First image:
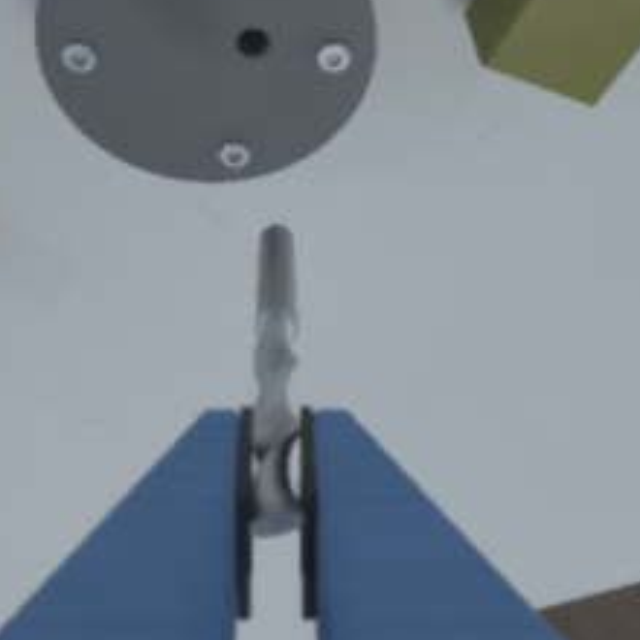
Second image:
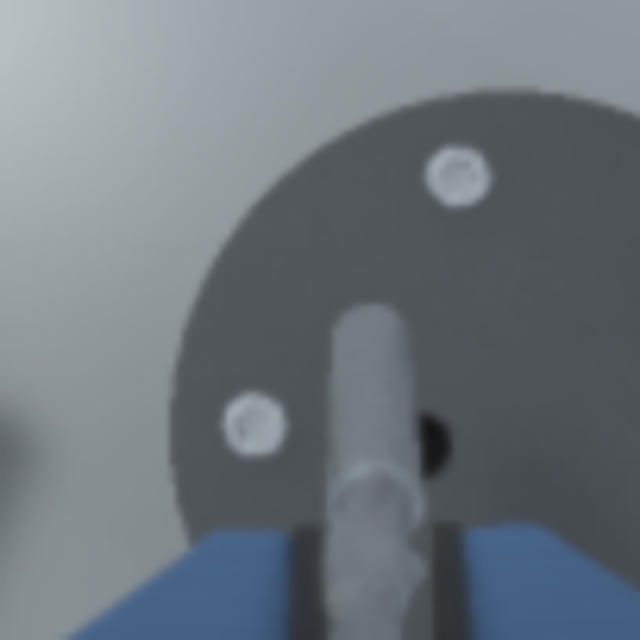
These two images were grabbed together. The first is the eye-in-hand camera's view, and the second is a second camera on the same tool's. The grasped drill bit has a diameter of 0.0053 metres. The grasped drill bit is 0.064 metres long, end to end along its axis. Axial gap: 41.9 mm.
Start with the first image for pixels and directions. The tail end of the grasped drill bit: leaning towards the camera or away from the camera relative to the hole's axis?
Towards
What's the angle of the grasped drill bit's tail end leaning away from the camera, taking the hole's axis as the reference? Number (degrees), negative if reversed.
-21
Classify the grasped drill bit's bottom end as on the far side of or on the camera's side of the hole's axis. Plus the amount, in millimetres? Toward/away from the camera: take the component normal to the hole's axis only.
Far side, 8 mm
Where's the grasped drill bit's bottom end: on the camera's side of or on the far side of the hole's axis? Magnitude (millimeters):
Far side, 8 mm
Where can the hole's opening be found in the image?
(252, 44)
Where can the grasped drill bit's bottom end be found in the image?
(276, 239)
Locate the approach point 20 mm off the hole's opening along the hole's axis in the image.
(253, 110)
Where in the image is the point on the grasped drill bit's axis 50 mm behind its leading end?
(276, 431)
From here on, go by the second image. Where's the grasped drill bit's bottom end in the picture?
(371, 338)
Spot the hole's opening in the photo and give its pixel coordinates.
(419, 447)
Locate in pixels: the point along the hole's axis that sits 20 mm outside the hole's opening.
(420, 450)
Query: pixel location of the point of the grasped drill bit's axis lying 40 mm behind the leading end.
(377, 604)
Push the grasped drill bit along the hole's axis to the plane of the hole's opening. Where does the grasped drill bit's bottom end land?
(381, 357)
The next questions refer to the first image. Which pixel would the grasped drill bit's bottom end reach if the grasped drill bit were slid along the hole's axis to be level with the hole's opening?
(270, 81)
